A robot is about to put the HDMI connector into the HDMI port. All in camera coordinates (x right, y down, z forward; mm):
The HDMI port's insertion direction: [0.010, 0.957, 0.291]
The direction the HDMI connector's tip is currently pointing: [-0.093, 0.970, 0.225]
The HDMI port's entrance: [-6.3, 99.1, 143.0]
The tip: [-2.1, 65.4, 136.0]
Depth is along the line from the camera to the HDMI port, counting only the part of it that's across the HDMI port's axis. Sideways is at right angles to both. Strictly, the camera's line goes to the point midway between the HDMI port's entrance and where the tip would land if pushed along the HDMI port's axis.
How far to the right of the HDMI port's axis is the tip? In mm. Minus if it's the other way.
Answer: 4.7

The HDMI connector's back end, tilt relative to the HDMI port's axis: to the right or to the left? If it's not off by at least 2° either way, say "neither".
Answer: Right

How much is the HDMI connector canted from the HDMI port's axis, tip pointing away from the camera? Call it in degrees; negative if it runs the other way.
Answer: -4

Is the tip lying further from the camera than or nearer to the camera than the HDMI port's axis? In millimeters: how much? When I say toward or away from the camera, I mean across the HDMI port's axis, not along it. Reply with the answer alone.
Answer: Further, 2.9 mm
